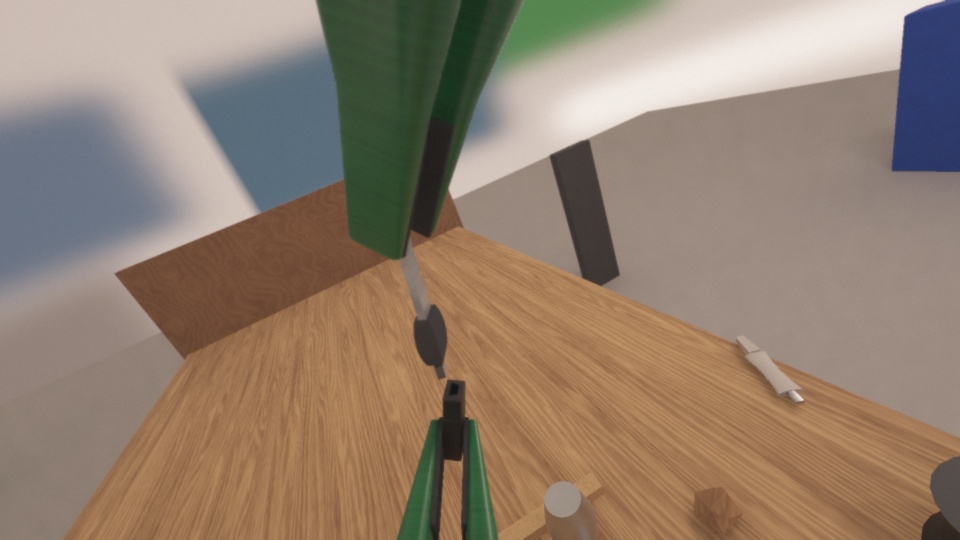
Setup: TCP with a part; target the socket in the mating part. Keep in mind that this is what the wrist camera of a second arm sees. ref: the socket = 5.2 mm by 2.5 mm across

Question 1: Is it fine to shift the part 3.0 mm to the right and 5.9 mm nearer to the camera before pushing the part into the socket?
Not yet. Tilt the part's back end 12° to the right, pivoting on its tip. Twist it 2° clockwise, as seen from its back end. Then make that move, and slide it straight in.
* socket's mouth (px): (454, 389)
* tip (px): (443, 373)
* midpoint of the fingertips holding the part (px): (394, 236)
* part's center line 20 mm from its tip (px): (426, 318)
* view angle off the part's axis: 50°
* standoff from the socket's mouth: 0.4 mm
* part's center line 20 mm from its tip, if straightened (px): (441, 318)
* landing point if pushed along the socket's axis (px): (443, 374)
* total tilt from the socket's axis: 12°
